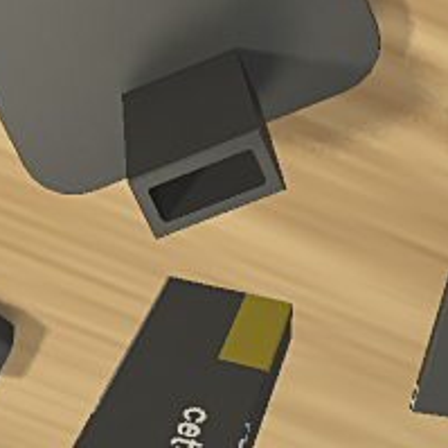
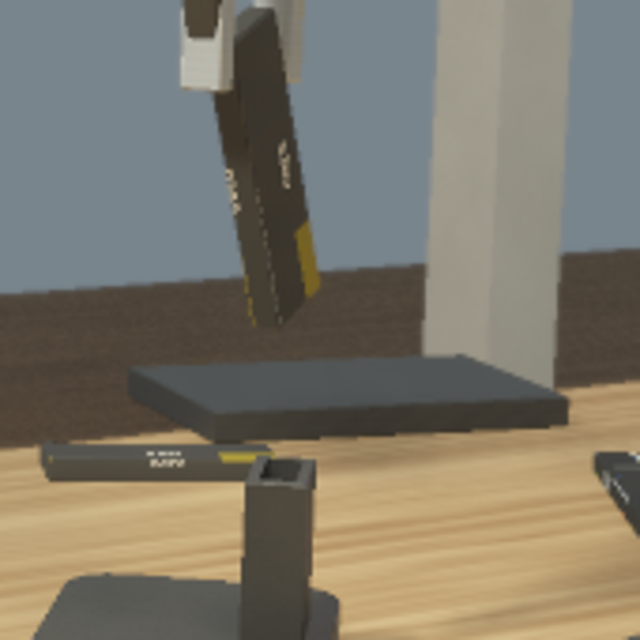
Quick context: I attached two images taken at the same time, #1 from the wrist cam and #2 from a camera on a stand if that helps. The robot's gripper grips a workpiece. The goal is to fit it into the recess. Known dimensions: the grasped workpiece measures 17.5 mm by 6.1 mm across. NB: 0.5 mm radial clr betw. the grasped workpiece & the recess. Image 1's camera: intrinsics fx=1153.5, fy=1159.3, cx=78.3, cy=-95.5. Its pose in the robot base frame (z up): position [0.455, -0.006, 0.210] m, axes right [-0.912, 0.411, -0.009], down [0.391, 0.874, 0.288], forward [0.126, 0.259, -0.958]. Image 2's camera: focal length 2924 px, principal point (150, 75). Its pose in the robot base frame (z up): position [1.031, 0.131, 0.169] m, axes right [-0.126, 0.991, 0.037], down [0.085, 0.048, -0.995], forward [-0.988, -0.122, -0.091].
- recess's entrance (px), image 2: (281, 469)
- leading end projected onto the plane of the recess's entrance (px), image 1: (206, 185)

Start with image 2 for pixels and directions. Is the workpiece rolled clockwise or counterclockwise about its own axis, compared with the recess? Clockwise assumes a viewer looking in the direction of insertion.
clockwise

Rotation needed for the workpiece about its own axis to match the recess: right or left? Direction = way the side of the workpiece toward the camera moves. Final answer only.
right
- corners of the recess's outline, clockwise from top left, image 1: (146, 189), (251, 147), (268, 183), (163, 224)
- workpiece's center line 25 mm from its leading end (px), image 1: (174, 425)
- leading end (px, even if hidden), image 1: (229, 305)

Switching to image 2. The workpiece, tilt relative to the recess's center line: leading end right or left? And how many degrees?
right, 11 deg

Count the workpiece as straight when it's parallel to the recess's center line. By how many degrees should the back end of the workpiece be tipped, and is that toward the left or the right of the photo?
11°, toward the right.

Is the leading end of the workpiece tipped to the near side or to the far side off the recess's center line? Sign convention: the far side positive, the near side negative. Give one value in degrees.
19
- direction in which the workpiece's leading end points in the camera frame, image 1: [0.37, -0.25, 0.89]
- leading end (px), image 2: (287, 307)
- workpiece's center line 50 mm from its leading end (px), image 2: (247, 71)
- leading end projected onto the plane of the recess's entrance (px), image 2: (280, 469)

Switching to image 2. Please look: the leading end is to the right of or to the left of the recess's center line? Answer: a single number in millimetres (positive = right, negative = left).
-0.2

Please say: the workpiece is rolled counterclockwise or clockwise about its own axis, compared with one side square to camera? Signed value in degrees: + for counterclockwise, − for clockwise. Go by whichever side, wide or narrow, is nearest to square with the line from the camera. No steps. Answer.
-32
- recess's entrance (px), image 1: (207, 186)
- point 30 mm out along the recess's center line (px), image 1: (228, 299)
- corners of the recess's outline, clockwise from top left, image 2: (267, 458), (303, 460), (296, 481), (258, 479)
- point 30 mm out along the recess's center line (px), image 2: (287, 316)
